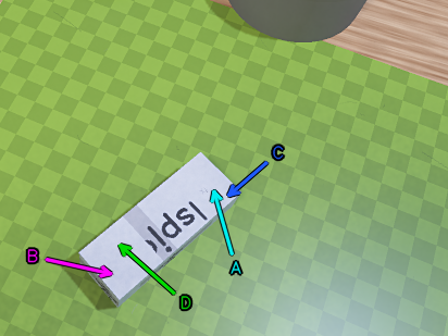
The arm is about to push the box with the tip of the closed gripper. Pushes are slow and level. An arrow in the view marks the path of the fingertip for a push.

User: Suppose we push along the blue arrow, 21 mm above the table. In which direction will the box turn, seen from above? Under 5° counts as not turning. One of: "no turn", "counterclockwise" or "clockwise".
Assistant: no turn
